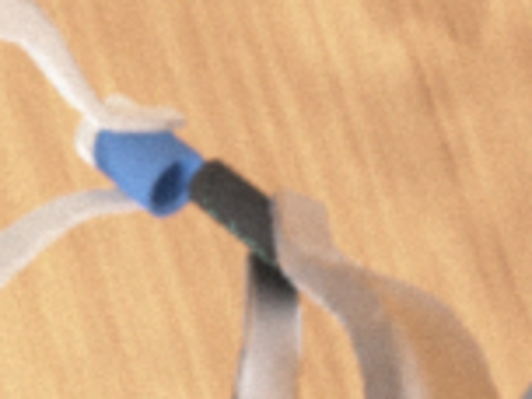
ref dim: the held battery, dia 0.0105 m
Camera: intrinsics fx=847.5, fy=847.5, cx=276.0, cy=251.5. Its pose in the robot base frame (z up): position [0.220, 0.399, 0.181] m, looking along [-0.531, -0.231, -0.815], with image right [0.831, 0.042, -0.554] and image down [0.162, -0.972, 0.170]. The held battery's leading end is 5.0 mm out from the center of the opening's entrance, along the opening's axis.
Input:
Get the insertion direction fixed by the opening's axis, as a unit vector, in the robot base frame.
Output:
[-0.91, 0.42, -0.06]
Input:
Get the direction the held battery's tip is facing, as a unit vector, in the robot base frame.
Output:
[-0.90, 0.43, -0.03]
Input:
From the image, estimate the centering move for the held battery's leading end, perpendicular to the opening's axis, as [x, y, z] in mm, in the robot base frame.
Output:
[-1.9, -3.9, 1.2]
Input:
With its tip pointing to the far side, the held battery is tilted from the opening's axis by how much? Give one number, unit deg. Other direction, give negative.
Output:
-2
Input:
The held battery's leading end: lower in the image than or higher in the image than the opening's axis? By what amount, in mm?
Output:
Higher, 4.4 mm
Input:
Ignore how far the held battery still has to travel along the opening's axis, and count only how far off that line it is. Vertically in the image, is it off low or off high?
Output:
High
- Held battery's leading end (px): [204, 179]
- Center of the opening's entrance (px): [176, 185]
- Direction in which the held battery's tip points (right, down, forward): [-0.72, -0.57, 0.40]
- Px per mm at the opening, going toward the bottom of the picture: 4.9
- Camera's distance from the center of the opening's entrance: 17.6 cm
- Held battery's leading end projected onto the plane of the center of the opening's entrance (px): [187, 166]
